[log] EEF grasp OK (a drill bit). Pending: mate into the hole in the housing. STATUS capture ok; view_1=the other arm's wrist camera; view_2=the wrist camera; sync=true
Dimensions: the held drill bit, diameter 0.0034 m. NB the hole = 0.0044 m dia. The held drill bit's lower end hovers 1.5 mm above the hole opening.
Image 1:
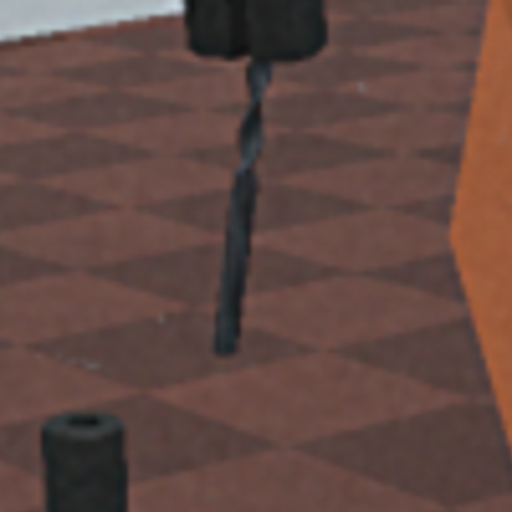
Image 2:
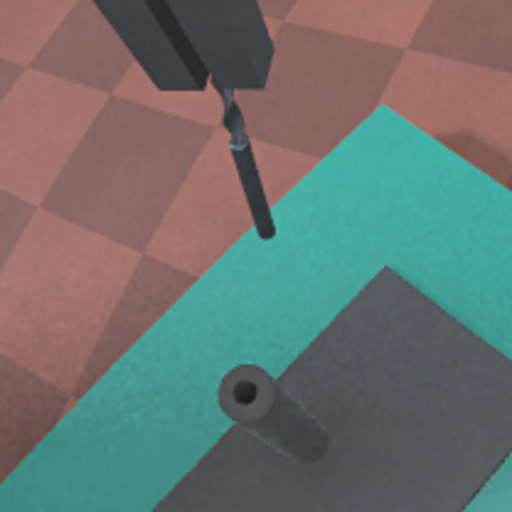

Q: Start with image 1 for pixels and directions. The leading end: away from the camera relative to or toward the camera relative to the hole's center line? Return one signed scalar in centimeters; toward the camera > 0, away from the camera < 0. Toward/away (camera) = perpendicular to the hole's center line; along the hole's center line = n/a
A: -2.28
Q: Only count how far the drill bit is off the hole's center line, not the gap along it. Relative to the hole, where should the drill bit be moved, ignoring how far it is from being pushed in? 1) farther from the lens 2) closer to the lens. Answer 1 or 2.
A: 2
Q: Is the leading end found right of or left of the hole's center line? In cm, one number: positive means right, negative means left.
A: +1.80
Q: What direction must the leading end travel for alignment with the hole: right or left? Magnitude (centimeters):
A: left, 1.80 cm
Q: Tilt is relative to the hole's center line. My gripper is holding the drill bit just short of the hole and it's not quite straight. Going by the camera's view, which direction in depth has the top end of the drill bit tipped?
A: Away from the camera
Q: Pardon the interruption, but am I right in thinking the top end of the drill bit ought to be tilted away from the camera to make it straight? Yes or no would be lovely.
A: No
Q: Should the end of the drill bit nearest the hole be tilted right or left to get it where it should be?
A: right
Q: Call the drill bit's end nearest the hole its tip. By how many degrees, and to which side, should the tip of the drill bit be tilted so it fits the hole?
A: 9° to the right
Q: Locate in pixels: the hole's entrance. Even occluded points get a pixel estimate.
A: [82, 422]
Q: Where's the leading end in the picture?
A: [224, 354]
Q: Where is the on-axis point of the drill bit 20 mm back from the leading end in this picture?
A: [242, 202]
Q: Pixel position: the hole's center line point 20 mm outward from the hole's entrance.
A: [75, 264]
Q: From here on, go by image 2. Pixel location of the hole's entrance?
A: [245, 392]
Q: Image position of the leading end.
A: [267, 233]
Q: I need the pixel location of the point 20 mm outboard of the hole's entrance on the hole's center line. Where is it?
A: [198, 353]
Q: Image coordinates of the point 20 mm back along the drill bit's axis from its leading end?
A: [243, 158]
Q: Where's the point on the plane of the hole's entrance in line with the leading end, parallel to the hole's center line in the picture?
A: [269, 237]
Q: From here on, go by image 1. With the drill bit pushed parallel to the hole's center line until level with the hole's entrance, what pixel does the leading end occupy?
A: [224, 365]
